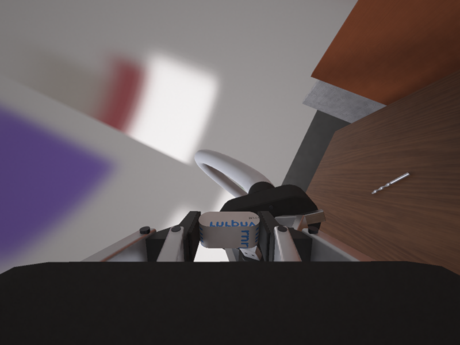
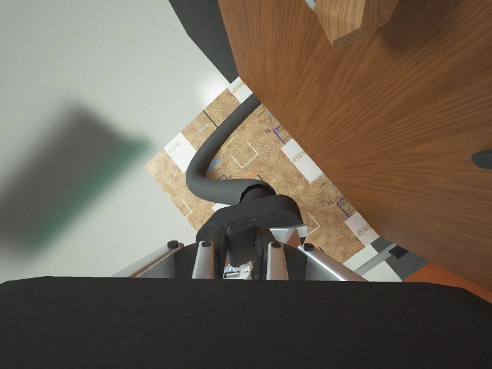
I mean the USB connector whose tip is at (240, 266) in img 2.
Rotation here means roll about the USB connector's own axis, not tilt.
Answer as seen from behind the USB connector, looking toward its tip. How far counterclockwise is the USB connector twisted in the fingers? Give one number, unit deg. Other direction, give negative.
25

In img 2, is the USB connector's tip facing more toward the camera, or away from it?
Away
